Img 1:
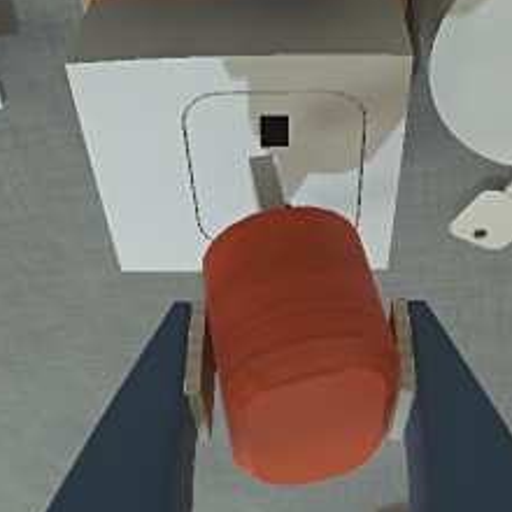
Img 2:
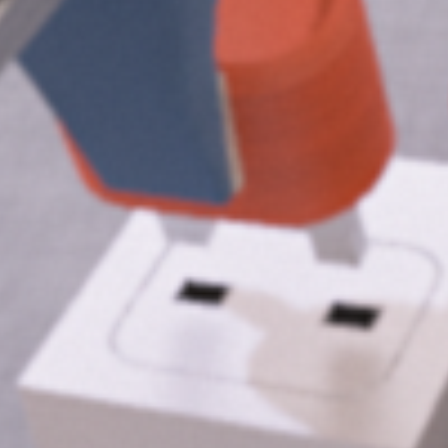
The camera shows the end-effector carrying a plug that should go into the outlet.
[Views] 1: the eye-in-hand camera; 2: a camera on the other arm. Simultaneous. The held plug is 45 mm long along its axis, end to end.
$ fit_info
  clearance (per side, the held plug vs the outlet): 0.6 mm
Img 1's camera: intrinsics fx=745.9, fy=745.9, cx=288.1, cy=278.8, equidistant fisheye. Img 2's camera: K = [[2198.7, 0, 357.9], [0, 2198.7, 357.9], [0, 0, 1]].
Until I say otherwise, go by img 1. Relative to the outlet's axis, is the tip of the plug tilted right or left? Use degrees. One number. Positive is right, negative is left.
-11

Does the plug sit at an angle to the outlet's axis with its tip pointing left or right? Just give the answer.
left

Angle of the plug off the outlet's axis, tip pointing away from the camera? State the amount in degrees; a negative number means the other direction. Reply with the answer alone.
0

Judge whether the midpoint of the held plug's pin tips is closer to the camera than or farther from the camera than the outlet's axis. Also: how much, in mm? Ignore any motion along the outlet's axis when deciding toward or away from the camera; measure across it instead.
farther, 1 mm

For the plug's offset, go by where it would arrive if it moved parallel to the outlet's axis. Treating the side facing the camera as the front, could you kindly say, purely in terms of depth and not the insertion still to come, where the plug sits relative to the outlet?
Behind it
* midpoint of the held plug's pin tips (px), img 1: x=263, y=211
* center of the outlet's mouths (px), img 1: x=276, y=176
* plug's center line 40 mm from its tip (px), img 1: x=308, y=403
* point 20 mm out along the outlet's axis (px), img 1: x=274, y=257
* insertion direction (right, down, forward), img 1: [0.00, -0.78, 0.62]
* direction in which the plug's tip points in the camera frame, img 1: [-0.19, -0.77, 0.60]
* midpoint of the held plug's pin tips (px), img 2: x=267, y=246
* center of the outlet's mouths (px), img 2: x=276, y=304
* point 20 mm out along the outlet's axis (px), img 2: x=255, y=185
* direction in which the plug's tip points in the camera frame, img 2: [0.18, 0.61, 0.77]
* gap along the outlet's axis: 8 mm
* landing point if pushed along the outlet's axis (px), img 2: x=275, y=292
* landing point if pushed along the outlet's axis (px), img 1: x=264, y=180
